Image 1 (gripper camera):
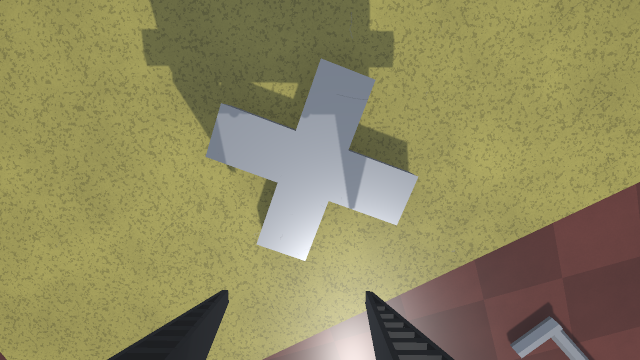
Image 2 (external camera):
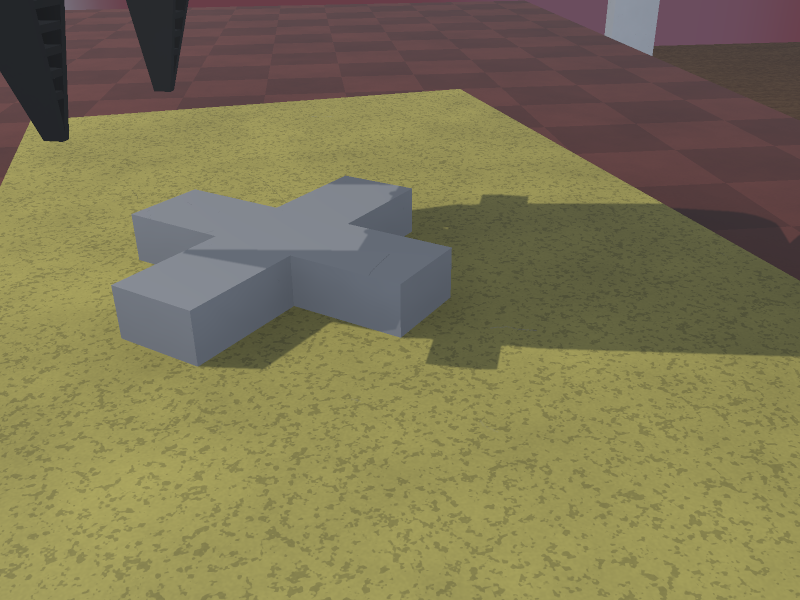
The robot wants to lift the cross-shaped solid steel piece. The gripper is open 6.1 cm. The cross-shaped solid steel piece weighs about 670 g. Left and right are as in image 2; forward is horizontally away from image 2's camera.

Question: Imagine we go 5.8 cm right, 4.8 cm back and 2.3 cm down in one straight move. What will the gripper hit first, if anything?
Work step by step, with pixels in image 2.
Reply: Path of the gripper's tip: (116, 112) to (288, 238)
Height above the table: 4.9 cm to 2.6 cm
Nothing is in the way.
Answer: Nothing
